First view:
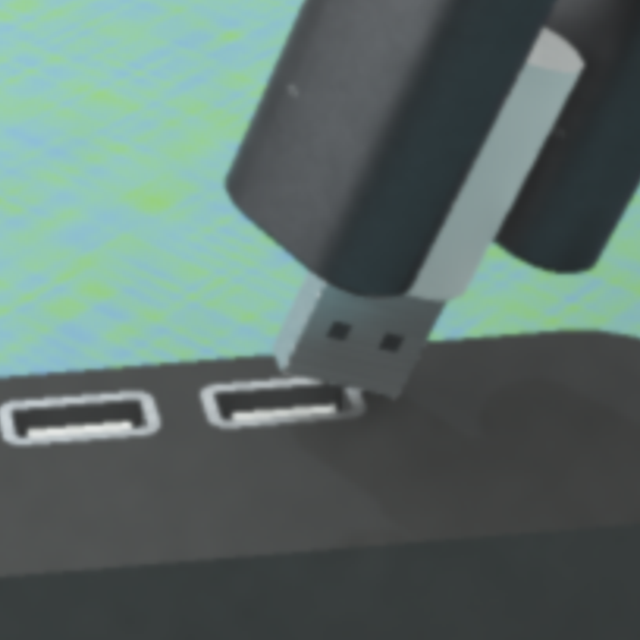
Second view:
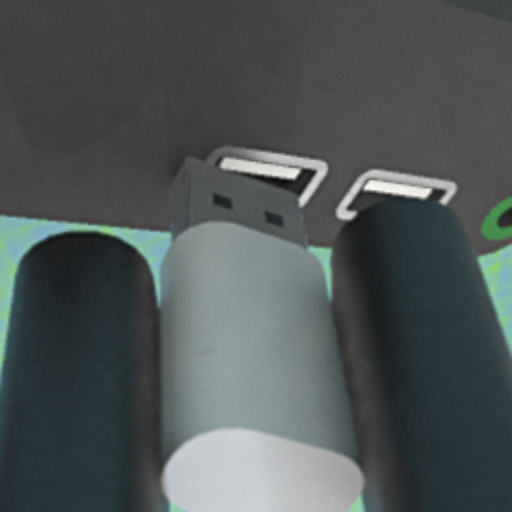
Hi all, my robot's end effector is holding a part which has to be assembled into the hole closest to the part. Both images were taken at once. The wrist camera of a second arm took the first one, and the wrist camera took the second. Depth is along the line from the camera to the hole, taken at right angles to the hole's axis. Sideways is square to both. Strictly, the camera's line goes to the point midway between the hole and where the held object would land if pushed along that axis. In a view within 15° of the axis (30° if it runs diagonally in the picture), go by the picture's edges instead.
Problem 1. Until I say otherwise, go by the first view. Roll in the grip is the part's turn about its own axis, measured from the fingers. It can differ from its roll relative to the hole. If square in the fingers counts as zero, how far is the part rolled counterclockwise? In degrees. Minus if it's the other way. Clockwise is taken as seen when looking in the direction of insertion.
-29.9
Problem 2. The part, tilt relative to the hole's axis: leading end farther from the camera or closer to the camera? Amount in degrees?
closer, 4.6°
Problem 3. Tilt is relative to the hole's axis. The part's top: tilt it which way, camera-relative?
Toward the camera.
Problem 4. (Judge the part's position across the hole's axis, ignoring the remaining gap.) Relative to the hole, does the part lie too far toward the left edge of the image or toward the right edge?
It lies too far toward the right edge.
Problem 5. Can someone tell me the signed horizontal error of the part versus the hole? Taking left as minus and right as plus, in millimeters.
+4.6 mm
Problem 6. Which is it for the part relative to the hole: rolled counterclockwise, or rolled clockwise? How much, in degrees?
counterclockwise, 1.9°
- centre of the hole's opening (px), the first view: [282, 401]
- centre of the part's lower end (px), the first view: [333, 374]
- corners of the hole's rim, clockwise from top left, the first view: [211, 392], [343, 381], [354, 410], [221, 421]
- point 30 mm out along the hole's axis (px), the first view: [298, 111]
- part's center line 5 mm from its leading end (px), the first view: [355, 329]
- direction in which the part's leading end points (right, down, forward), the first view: [-0.28, 0.77, 0.58]
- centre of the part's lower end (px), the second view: [234, 191]
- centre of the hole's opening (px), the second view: [259, 180]
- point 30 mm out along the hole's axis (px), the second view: [392, 418]
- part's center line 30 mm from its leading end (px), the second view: [257, 427]
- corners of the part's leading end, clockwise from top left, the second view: [187, 154], [299, 193], [278, 227], [168, 189]
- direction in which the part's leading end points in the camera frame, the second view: [-0.05, -0.67, 0.74]
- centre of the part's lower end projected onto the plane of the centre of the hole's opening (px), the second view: [224, 172]
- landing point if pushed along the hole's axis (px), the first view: [332, 399]
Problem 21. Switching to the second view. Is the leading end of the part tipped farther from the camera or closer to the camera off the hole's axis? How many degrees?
farther, 16.0°
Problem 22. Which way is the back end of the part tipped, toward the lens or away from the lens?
Toward the lens
